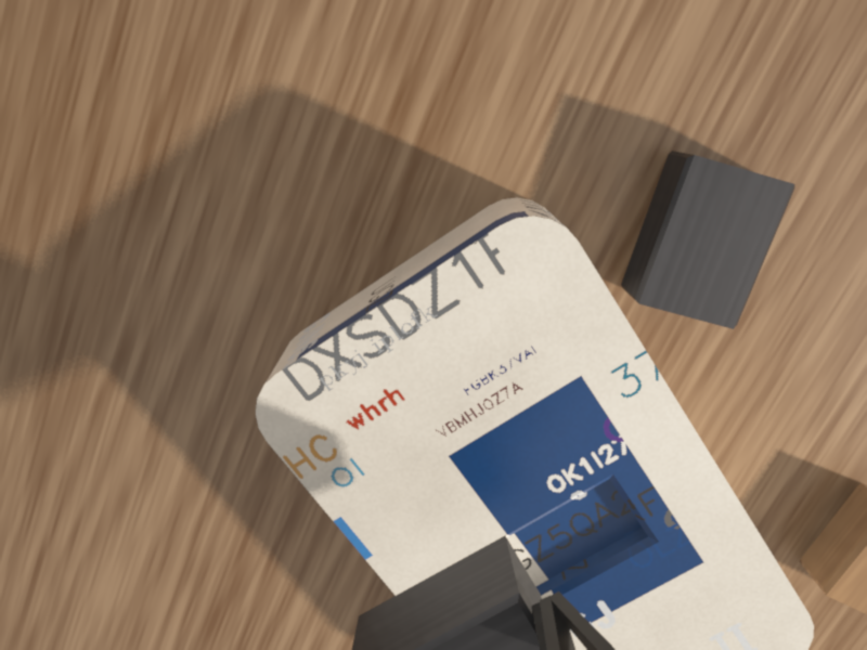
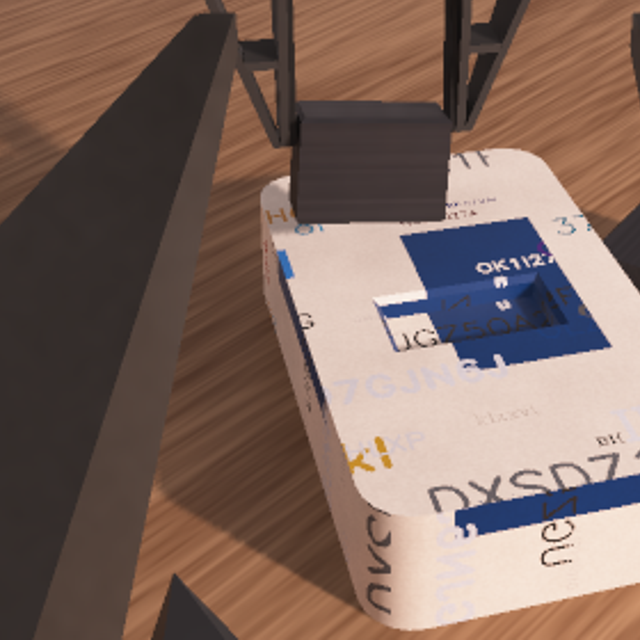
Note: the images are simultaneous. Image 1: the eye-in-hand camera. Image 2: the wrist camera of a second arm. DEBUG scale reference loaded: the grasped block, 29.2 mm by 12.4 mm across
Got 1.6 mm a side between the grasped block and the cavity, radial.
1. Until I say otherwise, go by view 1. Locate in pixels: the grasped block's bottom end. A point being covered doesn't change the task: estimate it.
(449, 602)
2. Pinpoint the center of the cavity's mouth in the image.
(559, 552)
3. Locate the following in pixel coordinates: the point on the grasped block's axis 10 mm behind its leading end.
(450, 634)
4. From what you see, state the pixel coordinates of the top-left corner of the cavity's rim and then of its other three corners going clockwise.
(469, 563), (610, 482), (650, 540), (511, 617)
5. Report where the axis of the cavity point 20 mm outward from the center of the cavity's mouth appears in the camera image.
(579, 623)
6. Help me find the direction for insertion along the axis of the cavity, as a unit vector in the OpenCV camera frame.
[-0.01, -0.31, 0.95]
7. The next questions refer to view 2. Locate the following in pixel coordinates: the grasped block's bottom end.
(366, 212)
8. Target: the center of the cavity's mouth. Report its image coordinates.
(469, 310)
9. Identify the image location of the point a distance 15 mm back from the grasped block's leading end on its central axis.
(370, 140)
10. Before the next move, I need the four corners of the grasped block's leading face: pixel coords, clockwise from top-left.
(293, 204), (428, 202), (440, 222), (299, 224)
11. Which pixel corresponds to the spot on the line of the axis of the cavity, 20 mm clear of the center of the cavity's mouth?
(471, 223)
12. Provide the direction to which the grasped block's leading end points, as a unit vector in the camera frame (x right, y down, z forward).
[-0.07, 0.97, 0.23]
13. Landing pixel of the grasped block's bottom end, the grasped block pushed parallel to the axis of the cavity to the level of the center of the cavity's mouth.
(366, 284)
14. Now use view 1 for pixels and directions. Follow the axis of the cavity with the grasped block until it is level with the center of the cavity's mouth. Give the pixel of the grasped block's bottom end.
(447, 544)
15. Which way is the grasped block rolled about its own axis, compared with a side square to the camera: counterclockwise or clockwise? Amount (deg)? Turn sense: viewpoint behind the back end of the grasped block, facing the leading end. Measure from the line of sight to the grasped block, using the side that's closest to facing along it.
28° counterclockwise
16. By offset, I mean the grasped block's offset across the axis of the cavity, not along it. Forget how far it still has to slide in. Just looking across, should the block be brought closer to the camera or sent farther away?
farther away
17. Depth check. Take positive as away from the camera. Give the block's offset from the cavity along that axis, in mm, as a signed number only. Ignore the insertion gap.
-5.4
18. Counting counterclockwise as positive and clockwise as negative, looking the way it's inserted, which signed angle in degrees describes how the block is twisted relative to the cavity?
-4°
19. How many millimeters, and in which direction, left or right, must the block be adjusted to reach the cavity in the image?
21.6 mm, right
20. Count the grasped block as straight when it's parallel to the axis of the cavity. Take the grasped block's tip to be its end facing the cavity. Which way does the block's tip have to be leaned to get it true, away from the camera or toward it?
Toward
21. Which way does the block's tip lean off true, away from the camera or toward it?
Away
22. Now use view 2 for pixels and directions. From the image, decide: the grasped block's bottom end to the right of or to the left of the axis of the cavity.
left
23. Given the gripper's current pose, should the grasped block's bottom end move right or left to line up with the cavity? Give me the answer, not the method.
right
